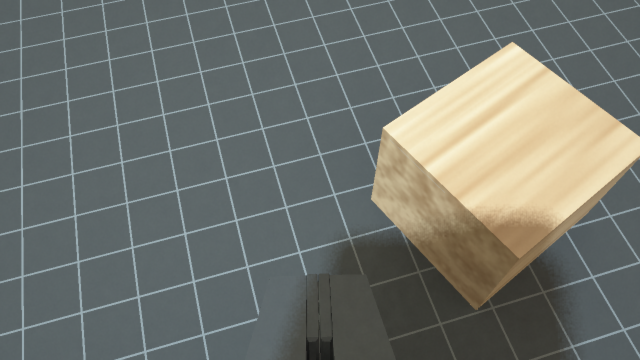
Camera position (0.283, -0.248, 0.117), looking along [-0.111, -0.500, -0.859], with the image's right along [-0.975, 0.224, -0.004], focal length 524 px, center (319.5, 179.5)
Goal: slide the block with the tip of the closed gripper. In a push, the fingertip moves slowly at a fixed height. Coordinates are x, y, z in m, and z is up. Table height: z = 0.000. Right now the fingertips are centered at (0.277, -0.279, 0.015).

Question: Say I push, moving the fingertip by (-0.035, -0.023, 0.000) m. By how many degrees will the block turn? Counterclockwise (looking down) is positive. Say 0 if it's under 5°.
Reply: -13

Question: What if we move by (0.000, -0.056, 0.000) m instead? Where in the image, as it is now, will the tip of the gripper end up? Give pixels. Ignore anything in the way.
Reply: (269, 96)

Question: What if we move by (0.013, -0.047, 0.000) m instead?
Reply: (222, 132)
